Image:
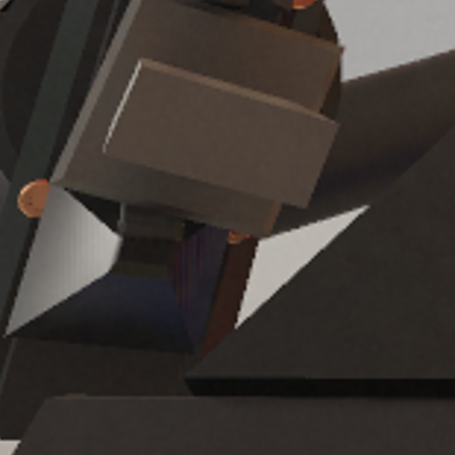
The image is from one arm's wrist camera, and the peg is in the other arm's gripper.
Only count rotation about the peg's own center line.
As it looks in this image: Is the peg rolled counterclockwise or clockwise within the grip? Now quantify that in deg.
Clockwise, 7°
